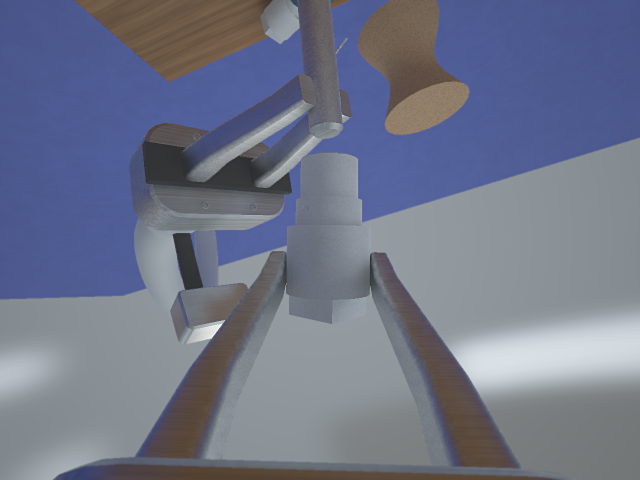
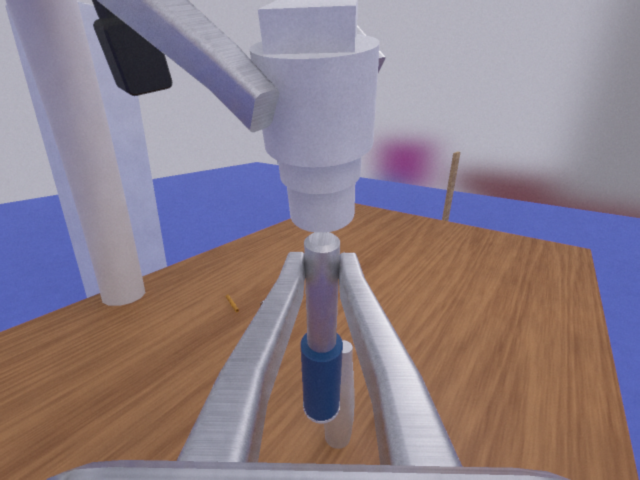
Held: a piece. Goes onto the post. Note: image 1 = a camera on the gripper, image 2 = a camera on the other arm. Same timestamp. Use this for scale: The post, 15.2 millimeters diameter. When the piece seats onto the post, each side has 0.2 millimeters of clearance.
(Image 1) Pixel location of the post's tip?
(326, 133)
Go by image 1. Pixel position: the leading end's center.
(329, 160)
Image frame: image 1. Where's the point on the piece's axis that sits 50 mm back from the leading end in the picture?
(328, 273)
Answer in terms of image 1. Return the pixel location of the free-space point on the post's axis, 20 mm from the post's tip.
(331, 177)
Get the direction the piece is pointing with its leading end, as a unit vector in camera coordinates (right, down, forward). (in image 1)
[0.01, -1.00, 0.01]
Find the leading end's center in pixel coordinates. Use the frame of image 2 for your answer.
(322, 213)
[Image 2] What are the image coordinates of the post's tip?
(322, 238)
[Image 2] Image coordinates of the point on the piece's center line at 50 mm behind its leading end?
(315, 77)
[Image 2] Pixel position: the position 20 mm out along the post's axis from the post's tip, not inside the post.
(322, 194)
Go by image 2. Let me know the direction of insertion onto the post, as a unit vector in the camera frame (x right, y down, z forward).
[0.00, 0.83, 0.56]
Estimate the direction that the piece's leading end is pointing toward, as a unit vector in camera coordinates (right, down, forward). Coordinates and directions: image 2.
[0.04, 0.76, 0.64]
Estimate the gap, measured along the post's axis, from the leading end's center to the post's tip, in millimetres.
12.0 mm
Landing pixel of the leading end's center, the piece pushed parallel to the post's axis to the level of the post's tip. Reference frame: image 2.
(322, 238)
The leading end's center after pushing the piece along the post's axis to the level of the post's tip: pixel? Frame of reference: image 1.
(326, 133)
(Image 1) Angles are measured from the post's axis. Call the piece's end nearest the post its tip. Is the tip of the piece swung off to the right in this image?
Yes.
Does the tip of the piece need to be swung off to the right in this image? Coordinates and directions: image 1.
No.
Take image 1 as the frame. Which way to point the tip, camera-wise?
Away from the camera.
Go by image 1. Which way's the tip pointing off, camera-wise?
Toward the camera.
